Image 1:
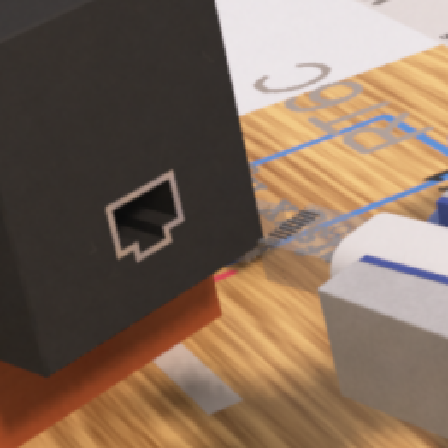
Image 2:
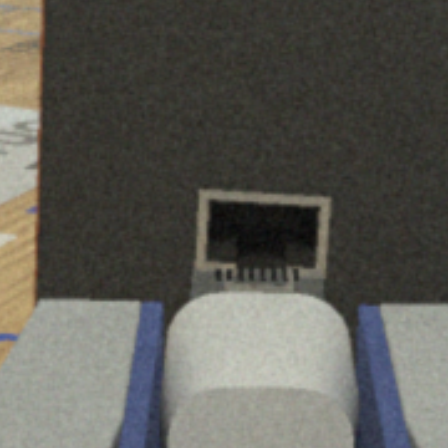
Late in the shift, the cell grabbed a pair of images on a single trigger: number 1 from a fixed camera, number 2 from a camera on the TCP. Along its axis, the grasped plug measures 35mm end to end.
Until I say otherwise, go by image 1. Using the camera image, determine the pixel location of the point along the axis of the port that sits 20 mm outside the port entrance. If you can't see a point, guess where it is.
(234, 240)

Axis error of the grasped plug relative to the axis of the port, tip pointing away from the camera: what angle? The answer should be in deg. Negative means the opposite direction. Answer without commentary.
-1.2

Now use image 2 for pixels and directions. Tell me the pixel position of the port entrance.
(262, 234)

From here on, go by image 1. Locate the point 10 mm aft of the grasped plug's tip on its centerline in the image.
(338, 255)

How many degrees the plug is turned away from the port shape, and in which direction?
2.5° counterclockwise

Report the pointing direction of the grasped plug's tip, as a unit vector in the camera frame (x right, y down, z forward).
[-0.81, -0.18, 0.56]

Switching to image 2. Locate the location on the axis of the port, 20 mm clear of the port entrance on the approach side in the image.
(260, 290)

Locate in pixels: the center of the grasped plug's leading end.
(256, 302)

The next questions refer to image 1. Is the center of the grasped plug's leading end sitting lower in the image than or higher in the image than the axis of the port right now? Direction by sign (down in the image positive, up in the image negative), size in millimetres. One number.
-2

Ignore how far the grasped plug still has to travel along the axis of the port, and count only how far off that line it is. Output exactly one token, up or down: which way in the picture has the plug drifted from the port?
up

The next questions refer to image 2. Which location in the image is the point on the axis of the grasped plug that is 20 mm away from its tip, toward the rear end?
(258, 380)

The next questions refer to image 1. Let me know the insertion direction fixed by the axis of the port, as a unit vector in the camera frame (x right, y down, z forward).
[-0.79, -0.19, 0.58]

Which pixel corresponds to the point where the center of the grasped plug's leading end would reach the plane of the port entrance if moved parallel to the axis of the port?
(140, 199)

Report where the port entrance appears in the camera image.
(145, 214)

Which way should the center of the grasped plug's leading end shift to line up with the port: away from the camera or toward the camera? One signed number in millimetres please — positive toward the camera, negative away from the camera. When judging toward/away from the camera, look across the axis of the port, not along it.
-2

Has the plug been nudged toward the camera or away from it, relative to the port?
Toward it

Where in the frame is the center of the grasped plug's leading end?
(287, 241)

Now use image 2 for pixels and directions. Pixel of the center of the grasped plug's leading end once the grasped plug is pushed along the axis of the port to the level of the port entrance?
(260, 209)
